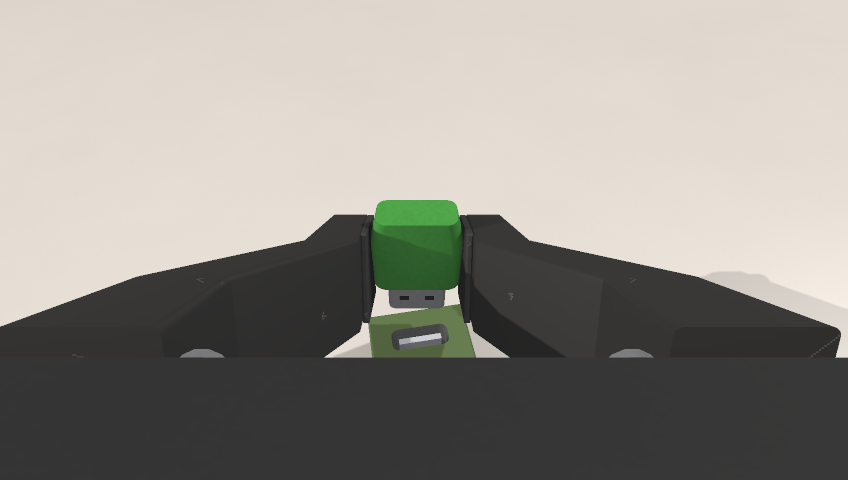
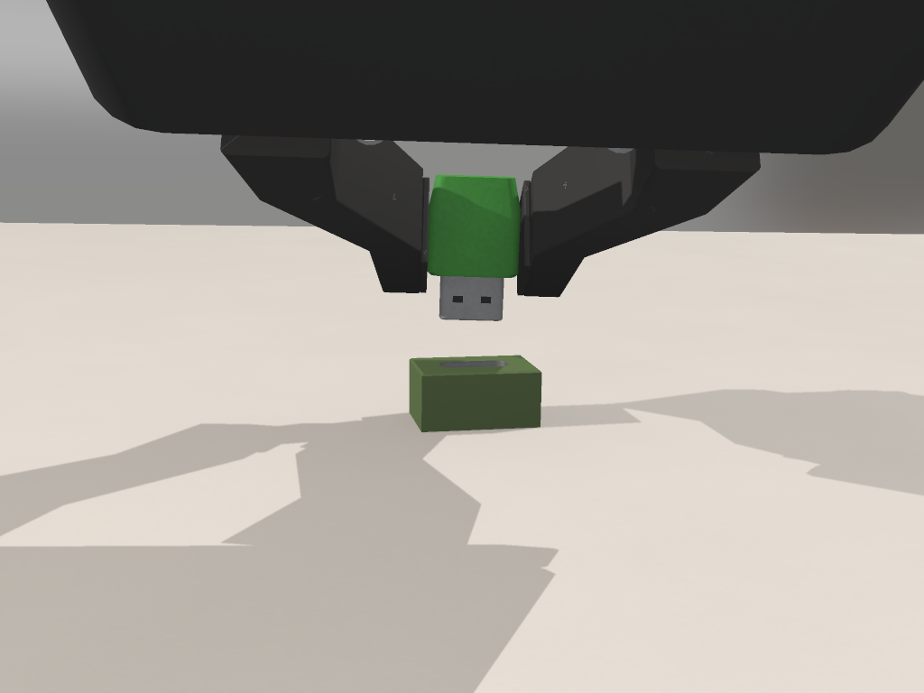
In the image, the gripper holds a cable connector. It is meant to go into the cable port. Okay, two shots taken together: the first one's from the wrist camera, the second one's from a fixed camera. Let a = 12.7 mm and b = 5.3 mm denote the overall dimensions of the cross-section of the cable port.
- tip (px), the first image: (416, 300)
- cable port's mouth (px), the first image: (420, 336)
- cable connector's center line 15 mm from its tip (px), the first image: (416, 255)
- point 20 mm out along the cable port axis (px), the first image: (418, 281)
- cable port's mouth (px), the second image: (474, 363)
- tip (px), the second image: (470, 318)
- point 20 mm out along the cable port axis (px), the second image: (475, 257)
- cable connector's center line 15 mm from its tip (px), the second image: (473, 239)
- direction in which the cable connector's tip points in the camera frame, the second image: [-0.03, 0.98, 0.20]
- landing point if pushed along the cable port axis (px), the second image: (470, 359)
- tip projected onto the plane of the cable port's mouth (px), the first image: (417, 320)

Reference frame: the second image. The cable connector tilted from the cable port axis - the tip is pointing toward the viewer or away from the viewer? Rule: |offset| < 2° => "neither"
neither

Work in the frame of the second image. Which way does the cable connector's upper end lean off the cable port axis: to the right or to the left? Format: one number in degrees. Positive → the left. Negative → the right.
-1.2

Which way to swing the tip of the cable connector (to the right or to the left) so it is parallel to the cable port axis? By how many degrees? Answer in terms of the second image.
1.2° right

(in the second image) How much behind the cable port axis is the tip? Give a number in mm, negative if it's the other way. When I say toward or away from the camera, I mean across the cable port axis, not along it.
4.2

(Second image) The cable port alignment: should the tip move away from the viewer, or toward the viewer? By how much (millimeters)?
4.2 mm toward

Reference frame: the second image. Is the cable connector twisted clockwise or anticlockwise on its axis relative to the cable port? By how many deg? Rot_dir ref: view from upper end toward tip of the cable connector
9.5° clockwise

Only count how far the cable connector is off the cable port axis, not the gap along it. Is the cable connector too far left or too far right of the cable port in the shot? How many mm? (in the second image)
Left, 0.8 mm

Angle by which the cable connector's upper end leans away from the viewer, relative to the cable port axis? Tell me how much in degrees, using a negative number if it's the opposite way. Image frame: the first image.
-0.7

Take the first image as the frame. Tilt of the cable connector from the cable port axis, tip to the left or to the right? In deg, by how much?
1.1° left
